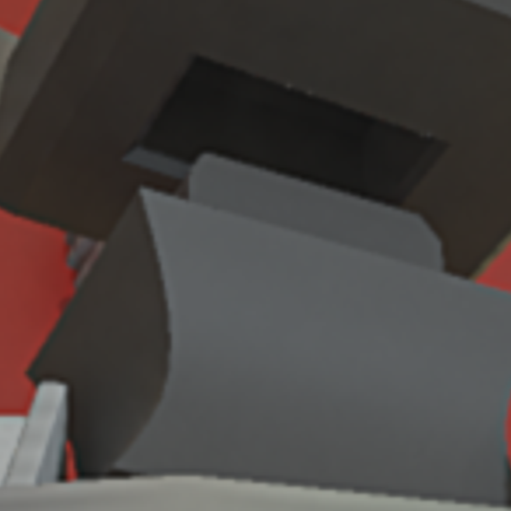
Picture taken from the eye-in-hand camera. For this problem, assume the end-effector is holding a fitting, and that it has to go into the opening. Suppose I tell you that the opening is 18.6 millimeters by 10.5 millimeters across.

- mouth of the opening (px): (285, 151)
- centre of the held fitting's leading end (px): (286, 221)
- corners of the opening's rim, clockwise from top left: (195, 62), (436, 146), (367, 232), (135, 156)
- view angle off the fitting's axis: 54 degrees
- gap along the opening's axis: 0.4 cm
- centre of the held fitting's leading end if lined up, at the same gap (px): (285, 198)
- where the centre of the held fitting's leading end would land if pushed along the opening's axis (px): (287, 175)
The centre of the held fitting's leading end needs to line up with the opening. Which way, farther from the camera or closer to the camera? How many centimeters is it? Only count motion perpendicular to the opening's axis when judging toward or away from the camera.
closer, 0.2 cm
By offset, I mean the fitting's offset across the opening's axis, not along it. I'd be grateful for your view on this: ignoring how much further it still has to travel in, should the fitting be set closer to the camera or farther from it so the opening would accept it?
closer
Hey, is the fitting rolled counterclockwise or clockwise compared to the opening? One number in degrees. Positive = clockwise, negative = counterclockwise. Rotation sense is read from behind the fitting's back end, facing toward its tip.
-2
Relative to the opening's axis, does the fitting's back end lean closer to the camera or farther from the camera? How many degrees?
farther, 2 degrees
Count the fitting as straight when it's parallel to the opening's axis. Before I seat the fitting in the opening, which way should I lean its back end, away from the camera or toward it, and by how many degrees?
Toward the camera, by 2 degrees.
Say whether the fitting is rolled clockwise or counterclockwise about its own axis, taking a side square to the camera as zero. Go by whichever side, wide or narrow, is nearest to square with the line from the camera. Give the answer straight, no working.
clockwise
